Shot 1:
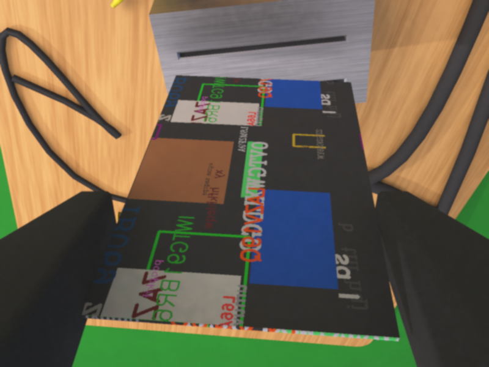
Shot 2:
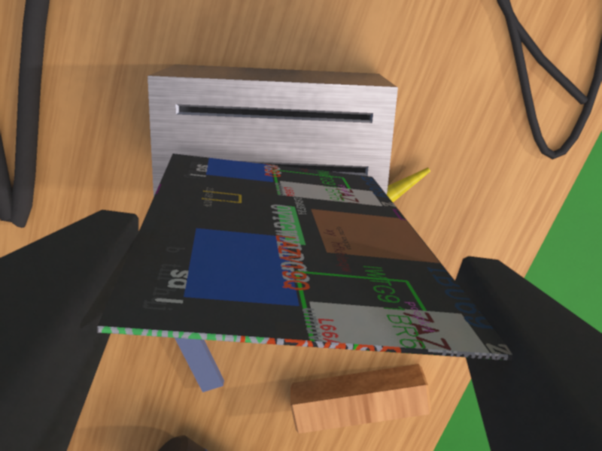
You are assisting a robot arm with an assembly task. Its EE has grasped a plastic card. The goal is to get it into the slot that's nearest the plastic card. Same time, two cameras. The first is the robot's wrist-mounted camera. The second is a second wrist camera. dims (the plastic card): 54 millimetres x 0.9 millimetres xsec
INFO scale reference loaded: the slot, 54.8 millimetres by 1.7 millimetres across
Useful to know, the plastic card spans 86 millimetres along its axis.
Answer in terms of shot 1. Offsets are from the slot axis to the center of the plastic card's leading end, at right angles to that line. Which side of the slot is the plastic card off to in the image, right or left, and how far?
Left, 1.0 mm
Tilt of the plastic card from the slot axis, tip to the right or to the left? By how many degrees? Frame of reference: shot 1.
6 deg right
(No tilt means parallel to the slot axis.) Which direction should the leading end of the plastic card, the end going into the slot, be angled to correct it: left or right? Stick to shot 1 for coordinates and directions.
left
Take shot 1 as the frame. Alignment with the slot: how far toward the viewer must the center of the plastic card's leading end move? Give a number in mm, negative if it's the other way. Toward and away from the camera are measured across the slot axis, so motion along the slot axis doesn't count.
3.9
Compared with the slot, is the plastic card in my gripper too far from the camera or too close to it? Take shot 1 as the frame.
It's too far from the camera.
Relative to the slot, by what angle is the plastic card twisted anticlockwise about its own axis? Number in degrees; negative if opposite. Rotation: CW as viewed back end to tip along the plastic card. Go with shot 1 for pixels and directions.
-6
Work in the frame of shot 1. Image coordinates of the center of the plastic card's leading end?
x=262, y=79
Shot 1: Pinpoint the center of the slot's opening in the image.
x=262, y=47
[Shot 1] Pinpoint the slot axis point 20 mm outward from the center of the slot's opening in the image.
x=265, y=77
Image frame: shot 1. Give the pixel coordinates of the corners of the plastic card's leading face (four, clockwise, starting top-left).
x=180, y=75, x=346, y=81, x=345, y=84, x=180, y=77
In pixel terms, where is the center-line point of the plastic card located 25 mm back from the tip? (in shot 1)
x=257, y=125
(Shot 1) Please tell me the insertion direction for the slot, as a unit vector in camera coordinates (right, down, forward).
[-0.02, -0.66, 0.75]
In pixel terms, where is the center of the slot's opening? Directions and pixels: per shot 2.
x=273, y=167
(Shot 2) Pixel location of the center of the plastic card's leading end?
x=275, y=166
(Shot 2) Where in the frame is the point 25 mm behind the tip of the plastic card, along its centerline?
x=281, y=195
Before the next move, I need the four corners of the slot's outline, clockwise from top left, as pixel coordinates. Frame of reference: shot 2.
x=182, y=160, x=364, y=168, x=363, y=173, x=182, y=166
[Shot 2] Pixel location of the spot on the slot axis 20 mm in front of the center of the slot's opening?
x=270, y=186
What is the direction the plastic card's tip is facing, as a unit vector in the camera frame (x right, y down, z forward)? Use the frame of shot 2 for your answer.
[-0.11, -0.36, 0.93]
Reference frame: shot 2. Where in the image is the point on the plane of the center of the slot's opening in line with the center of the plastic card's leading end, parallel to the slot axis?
x=276, y=154
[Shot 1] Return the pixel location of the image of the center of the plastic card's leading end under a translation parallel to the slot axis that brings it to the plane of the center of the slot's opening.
x=260, y=59
